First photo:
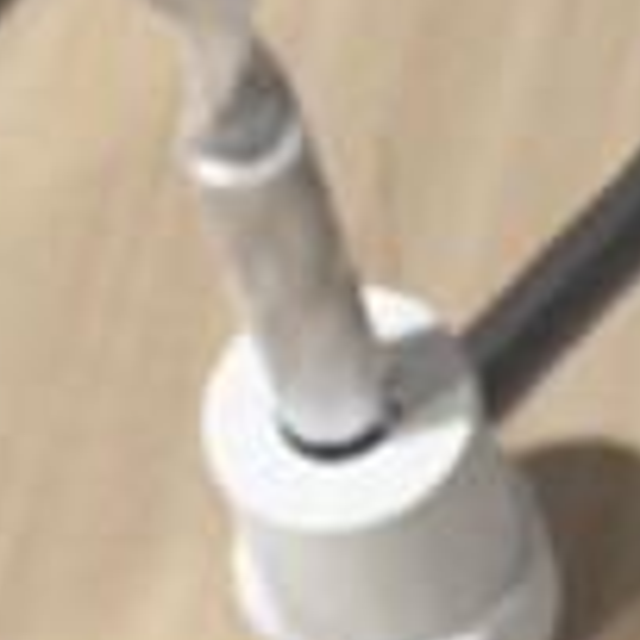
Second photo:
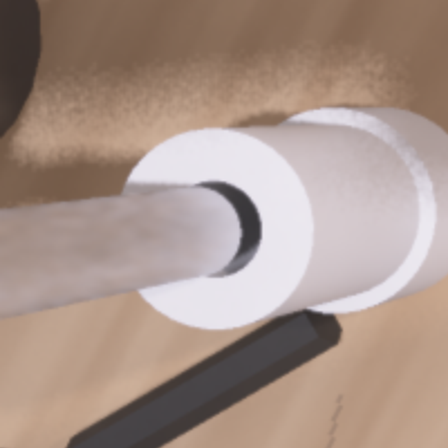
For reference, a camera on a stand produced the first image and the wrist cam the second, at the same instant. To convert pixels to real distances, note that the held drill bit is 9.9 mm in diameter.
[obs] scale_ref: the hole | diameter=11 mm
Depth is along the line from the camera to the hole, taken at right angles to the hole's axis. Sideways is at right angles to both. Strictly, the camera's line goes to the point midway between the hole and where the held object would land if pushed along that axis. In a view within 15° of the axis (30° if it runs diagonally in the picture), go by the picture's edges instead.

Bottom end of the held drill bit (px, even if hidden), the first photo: (334, 394)
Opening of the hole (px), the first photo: (339, 407)
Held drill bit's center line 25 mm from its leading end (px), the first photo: (284, 250)
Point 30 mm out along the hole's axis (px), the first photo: (278, 236)
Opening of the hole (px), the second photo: (214, 229)
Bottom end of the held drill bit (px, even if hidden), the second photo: (201, 230)
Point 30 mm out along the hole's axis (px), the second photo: (22, 258)
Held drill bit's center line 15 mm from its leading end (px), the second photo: (112, 245)
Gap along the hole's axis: 2.4 mm
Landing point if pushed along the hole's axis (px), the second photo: (214, 228)
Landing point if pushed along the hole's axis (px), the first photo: (339, 407)
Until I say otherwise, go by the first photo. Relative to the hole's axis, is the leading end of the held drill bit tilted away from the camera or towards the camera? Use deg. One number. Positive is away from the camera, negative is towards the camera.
0
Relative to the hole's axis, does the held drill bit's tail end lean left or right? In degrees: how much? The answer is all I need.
0°
